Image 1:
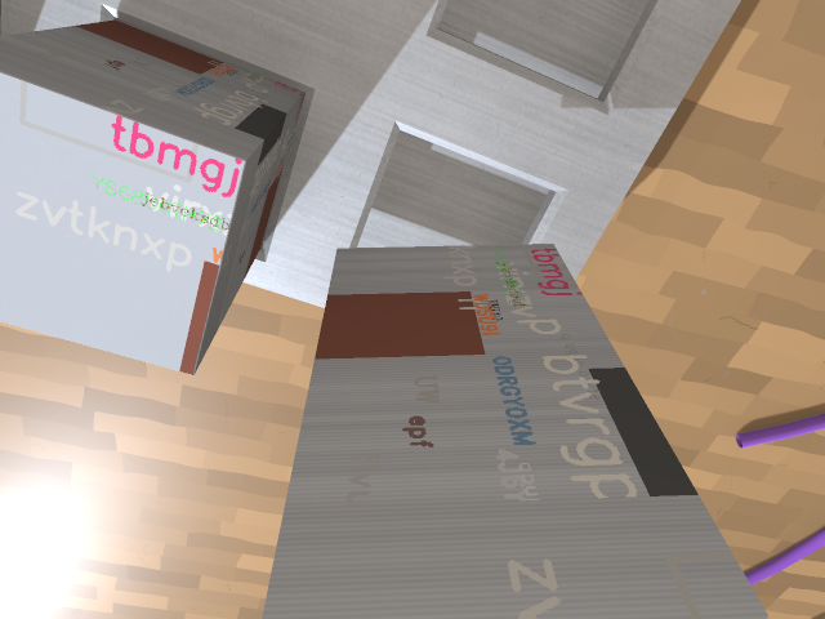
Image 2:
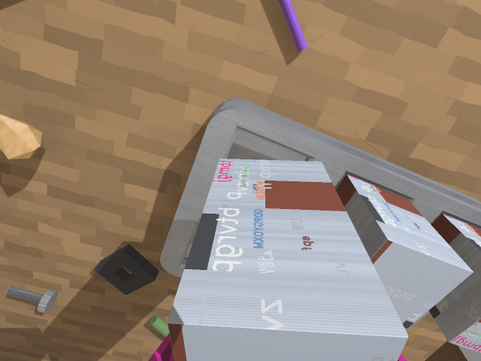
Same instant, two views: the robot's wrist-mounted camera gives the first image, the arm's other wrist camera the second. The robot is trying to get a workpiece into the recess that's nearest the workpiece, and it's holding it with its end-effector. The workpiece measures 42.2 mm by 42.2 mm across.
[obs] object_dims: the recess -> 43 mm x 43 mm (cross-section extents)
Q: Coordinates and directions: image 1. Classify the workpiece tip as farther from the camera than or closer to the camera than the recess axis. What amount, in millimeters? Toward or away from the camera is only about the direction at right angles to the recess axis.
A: farther, 5.8 mm
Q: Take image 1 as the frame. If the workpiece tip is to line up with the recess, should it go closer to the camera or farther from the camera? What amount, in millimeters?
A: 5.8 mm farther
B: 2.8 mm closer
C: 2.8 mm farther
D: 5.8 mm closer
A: D
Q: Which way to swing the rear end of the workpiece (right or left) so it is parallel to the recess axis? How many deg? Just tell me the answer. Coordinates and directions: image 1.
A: left, 0.5 deg
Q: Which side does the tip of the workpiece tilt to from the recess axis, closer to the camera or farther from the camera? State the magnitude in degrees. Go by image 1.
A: closer, 0.9 deg
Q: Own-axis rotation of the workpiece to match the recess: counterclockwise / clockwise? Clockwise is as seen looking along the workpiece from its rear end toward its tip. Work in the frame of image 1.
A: clockwise
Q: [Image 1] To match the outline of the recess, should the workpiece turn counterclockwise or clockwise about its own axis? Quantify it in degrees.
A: clockwise, 22.0 deg
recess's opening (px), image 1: (447,239)
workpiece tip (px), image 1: (443,335)
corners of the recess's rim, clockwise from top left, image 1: (400,131), (558,194), (486,328), (344,281)
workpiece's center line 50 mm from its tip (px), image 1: (471,535)
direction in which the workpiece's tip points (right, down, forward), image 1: [-0.04, -0.52, 0.85]
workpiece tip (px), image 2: (267,202)
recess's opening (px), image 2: (259,176)
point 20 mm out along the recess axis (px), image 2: (259,194)
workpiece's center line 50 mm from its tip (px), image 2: (272,295)
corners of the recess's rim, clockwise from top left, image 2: (238,129), (310,159), (276,216), (212,193)
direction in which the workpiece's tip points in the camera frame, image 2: [0.06, -0.46, 0.88]
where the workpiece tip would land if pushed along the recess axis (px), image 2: (265,167)
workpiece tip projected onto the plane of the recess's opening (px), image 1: (435,261)
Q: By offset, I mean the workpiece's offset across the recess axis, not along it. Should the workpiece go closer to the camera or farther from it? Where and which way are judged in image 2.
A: Farther
